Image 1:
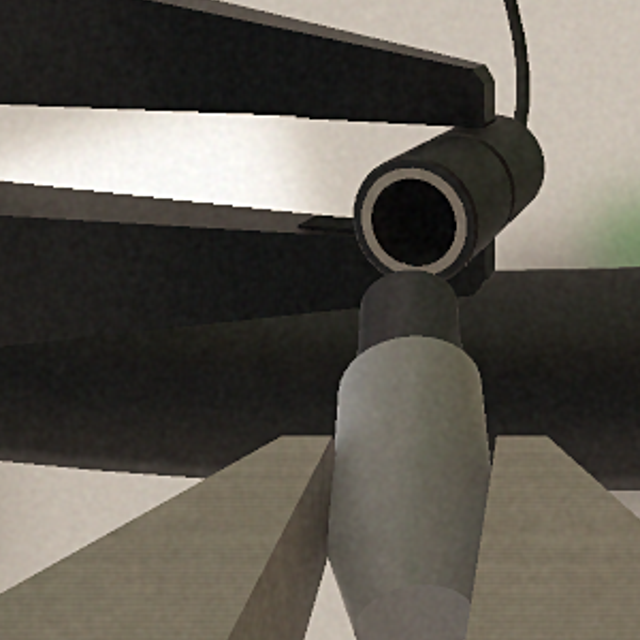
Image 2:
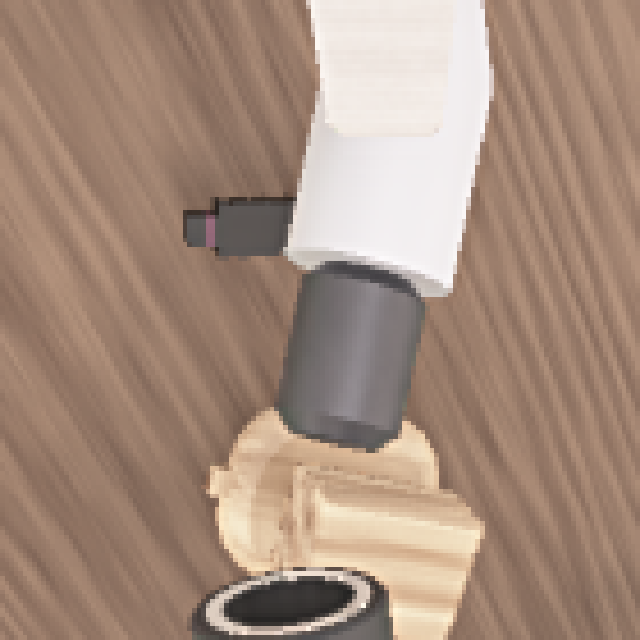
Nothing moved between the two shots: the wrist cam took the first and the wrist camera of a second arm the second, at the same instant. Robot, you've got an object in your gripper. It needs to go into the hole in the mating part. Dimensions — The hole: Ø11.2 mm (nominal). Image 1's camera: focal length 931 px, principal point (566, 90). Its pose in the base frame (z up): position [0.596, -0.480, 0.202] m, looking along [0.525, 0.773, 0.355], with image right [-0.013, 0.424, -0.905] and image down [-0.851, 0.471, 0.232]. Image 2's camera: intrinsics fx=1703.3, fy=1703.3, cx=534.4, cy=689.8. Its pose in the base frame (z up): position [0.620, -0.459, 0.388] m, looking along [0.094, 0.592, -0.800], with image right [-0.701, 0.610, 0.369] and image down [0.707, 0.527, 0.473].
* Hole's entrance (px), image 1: (413, 222)
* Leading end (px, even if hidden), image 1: (409, 299)
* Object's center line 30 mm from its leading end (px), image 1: (413, 532)
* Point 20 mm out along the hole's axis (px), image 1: (339, 274)
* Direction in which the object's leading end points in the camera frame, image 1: [-0.16, -0.44, 0.88]
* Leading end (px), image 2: (333, 441)
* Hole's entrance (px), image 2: (288, 601)
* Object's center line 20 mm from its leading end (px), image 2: (383, 201)
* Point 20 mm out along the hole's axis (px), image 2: (250, 364)
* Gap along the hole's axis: 11.9 mm
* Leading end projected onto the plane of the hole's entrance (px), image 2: (352, 576)
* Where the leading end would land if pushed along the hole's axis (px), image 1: (446, 266)

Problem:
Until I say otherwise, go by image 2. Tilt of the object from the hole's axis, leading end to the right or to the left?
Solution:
Left

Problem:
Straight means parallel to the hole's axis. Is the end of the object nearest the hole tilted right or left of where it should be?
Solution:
left

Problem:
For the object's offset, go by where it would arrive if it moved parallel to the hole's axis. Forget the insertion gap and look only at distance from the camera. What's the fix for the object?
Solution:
Move it toward the camera.

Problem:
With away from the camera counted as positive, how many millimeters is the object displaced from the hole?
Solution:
3.7 mm

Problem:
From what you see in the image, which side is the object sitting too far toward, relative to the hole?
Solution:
The right

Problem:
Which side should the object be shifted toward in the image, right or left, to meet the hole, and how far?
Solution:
Left, 5.6 mm

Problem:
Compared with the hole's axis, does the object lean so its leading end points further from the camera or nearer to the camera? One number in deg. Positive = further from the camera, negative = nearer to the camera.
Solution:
-21

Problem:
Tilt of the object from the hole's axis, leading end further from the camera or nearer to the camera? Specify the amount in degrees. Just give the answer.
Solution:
Nearer, 21°

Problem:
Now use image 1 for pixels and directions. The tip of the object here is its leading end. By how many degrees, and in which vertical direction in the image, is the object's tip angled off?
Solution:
19° up
